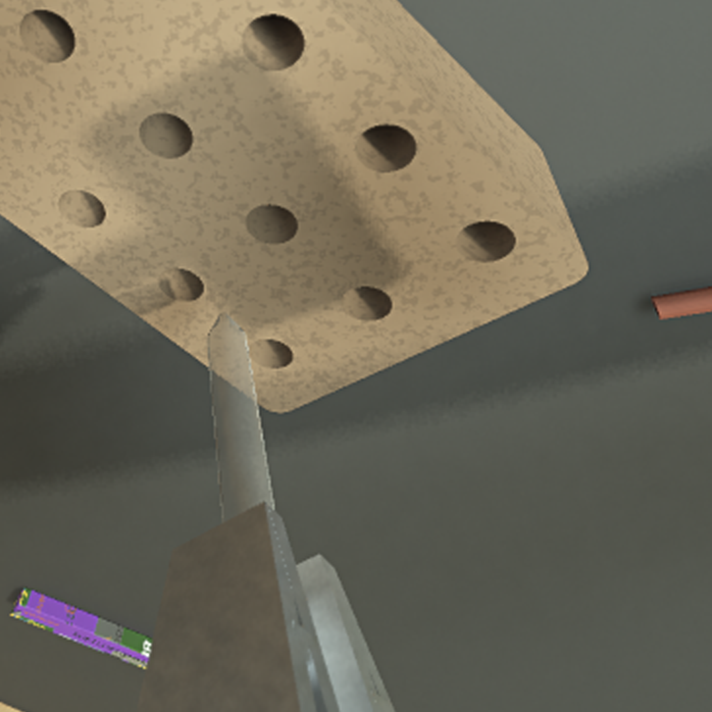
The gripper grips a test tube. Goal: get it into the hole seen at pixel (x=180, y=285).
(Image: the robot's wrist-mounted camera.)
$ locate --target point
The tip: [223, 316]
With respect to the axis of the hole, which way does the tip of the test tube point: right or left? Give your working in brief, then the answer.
Tip at [223, 316]
30 mm back along its center line: [237, 424]
If it were straight, that would be at [199, 441]
The difference has a component of 32.2 px right
At about 5.51 px/mm, that's 32.2 / 5.51 = 5.8 mm
Its tail end leans asin(5.8 / 30) = 11° that way, so its tip points left
Answer: Left
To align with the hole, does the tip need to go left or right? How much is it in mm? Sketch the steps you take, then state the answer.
Tip at [223, 316], hole at [180, 285]
Gap along the axis ≈ 15.5 mm
Pushed straight in, it lands at [233, 266]
Its miss has a component of 46.6 px right
Scale that way ≈ 4.07 px/mm
Offset = 46.6 / 4.07 = 11.4 mm
Answer: Left, 11.4 mm
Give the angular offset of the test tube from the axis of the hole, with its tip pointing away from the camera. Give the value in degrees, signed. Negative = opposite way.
+13
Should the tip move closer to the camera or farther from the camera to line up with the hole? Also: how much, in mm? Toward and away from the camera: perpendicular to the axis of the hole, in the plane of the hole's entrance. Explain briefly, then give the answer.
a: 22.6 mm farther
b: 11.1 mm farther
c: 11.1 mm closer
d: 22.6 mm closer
Tip at [223, 316], hole at [180, 285]
Gap along the axis ≈ 15.5 mm
Pushed straight in, it lands at [233, 266]
Its miss has a component of 31.2 px closer to the camera
Scale that way ≈ 2.82 px/mm
Offset = 31.2 / 2.82 = 11.1 mm
Answer: b
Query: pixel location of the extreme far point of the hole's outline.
[177, 300]
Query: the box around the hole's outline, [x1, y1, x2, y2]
[158, 268, 203, 301]
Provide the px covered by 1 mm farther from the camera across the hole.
2.7
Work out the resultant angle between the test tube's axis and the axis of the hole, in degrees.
17 degrees
